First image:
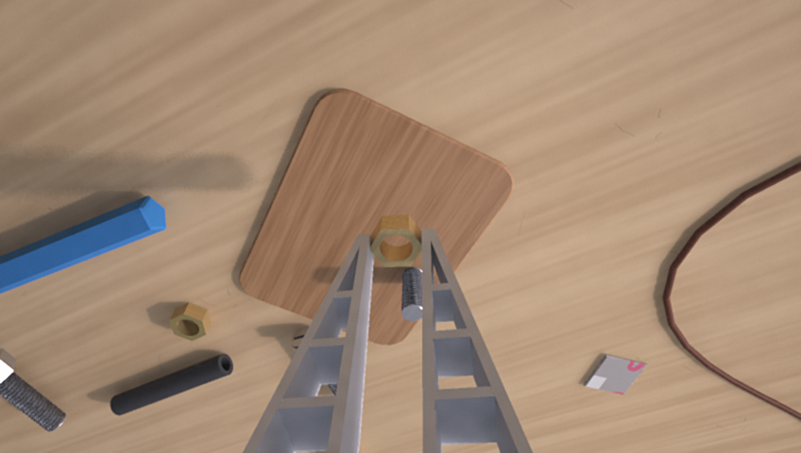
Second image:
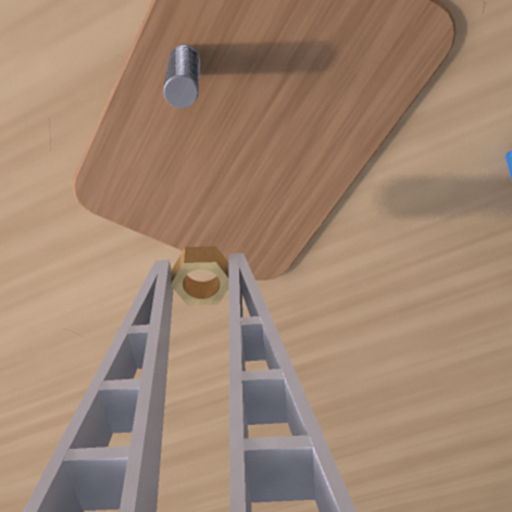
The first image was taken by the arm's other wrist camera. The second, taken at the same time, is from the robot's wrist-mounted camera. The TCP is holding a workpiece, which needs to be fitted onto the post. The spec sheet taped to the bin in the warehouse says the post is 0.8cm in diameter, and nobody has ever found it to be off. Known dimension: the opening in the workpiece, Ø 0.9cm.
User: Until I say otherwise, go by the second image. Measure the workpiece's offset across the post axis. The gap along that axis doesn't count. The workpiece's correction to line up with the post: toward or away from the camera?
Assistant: Toward
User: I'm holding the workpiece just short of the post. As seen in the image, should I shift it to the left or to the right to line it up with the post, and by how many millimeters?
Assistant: To the left, 7.8 mm
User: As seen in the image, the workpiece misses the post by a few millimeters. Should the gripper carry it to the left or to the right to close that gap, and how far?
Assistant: To the left, 7.8 mm
